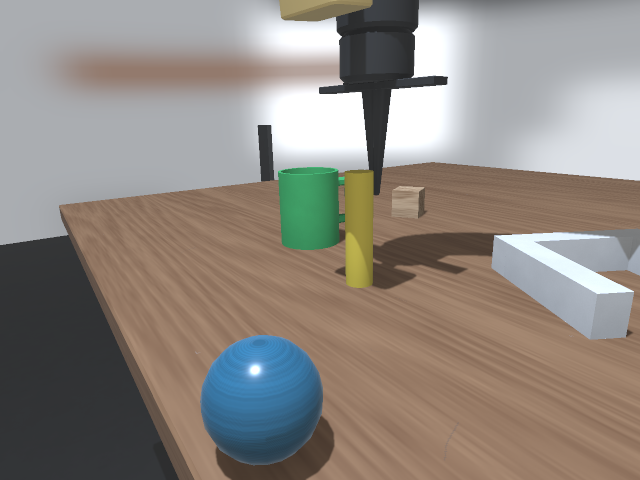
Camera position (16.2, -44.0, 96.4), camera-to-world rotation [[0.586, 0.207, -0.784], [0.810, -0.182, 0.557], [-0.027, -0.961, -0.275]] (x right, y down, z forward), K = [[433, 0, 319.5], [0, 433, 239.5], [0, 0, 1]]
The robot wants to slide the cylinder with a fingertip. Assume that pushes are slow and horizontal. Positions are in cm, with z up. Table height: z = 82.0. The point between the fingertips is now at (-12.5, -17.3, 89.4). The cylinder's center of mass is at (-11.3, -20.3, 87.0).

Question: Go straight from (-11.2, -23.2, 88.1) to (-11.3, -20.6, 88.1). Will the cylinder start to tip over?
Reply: Yes.
